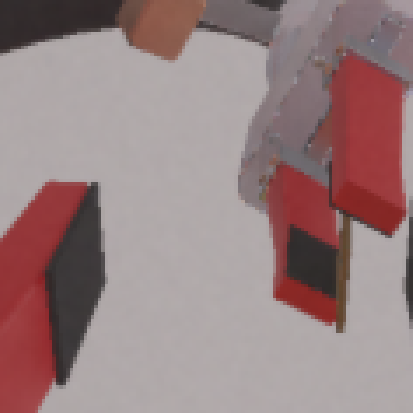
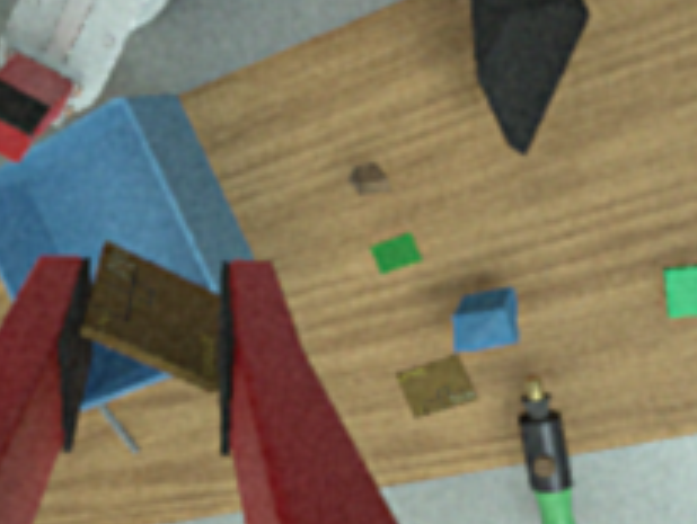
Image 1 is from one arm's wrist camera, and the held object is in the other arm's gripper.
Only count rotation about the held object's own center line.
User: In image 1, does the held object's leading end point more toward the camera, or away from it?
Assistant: toward

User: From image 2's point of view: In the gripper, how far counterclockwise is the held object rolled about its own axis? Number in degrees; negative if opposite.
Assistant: -27
